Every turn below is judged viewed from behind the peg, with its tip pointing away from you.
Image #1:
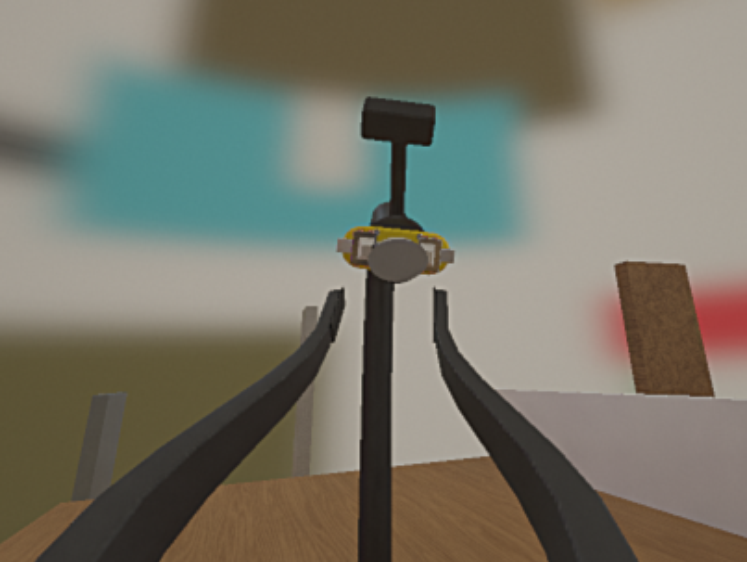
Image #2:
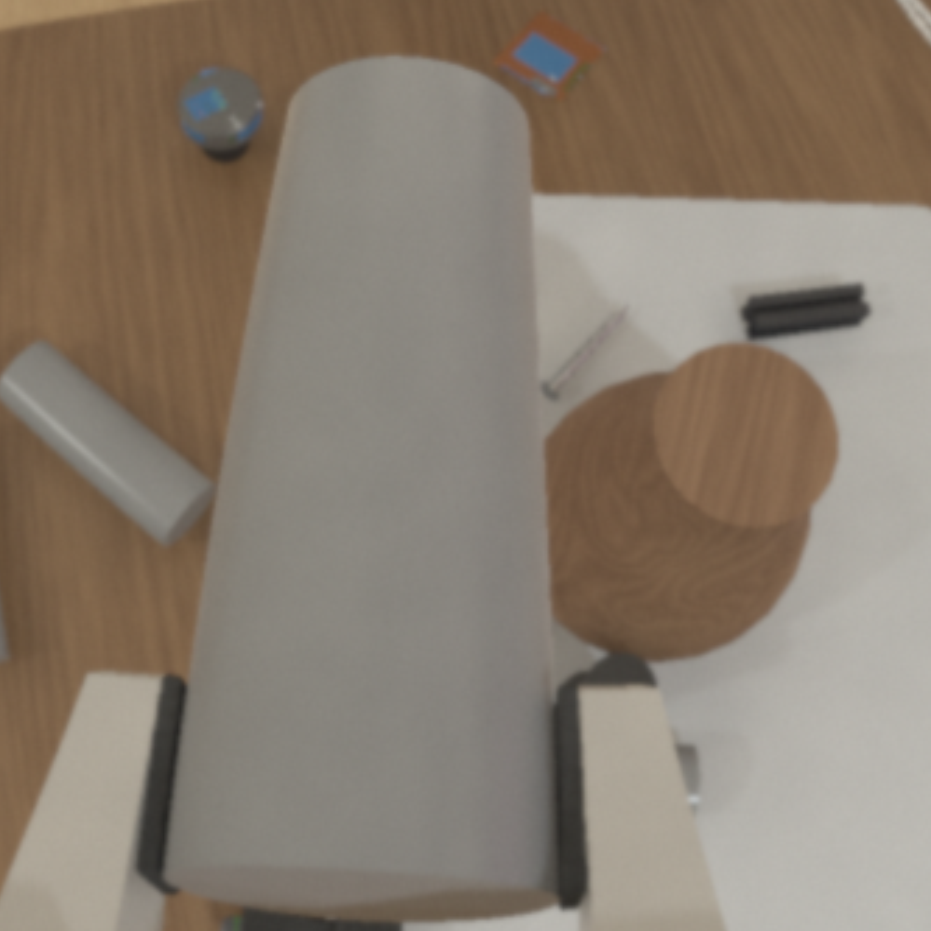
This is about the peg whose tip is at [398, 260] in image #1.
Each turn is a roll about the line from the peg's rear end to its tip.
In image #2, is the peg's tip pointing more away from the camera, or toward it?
Away

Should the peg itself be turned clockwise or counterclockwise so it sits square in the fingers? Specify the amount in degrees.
6.4° counterclockwise

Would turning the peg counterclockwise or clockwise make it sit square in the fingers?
Counterclockwise
